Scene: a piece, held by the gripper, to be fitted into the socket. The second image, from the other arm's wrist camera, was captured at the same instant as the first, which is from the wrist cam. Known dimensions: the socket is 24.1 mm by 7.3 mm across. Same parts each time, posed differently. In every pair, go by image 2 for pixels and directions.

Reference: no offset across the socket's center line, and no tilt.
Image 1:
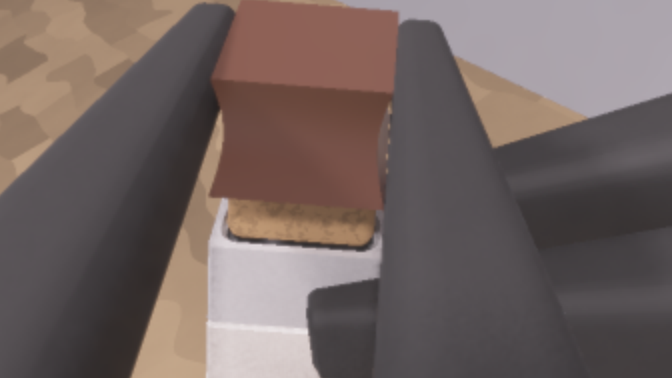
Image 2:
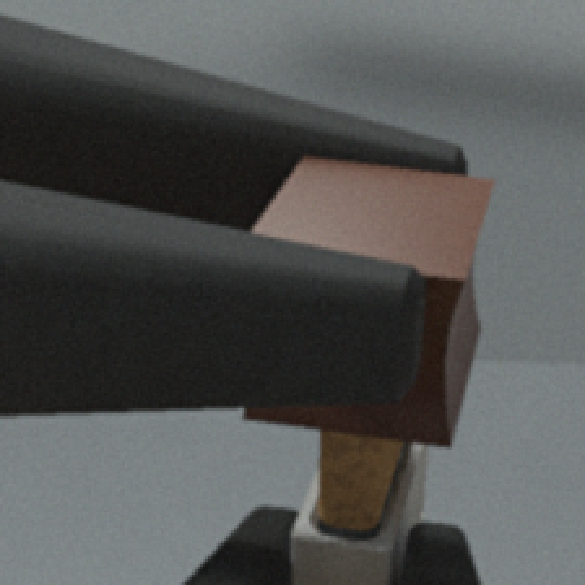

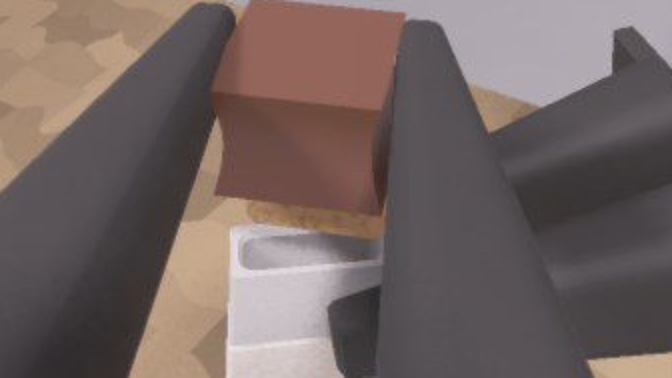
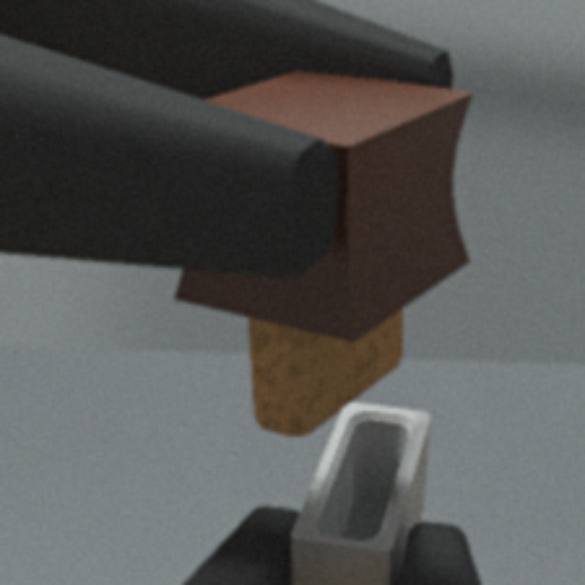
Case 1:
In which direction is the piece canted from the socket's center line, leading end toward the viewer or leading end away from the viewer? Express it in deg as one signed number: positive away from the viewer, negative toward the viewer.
-6

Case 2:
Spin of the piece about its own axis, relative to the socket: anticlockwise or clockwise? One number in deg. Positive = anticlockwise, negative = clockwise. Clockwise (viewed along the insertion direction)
-20

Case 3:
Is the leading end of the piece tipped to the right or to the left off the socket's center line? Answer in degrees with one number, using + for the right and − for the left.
3
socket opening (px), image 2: (366, 470)
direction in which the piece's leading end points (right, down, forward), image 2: [-0.03, 0.92, 0.39]

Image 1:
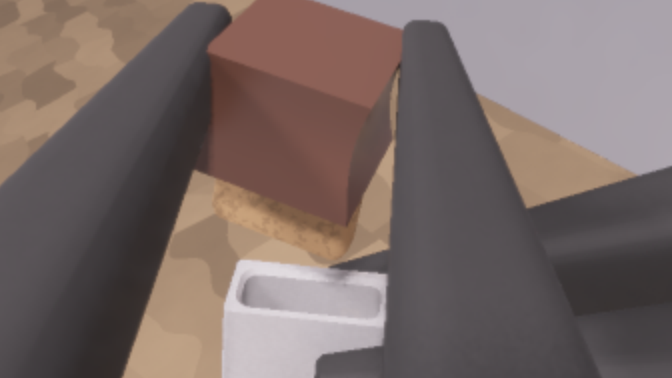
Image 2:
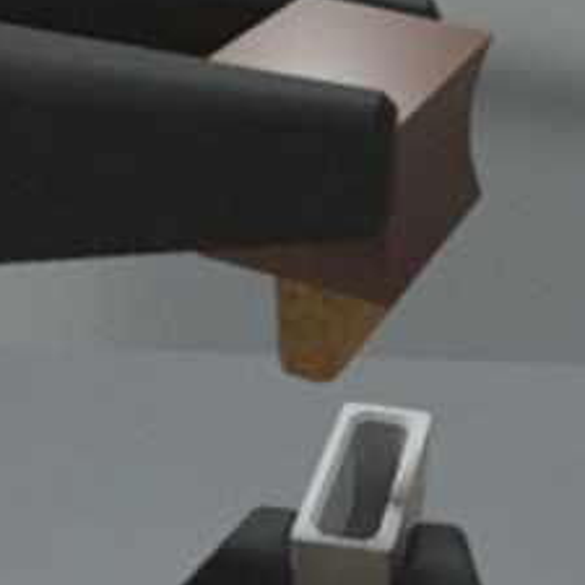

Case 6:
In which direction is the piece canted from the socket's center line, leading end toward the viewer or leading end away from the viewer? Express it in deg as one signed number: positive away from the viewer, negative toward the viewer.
6

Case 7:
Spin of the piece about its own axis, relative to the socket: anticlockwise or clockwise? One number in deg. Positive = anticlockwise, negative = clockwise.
-13

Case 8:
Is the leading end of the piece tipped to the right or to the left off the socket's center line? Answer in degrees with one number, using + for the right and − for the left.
2
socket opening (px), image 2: (366, 470)
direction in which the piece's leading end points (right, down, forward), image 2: [-0.07, 0.82, 0.57]
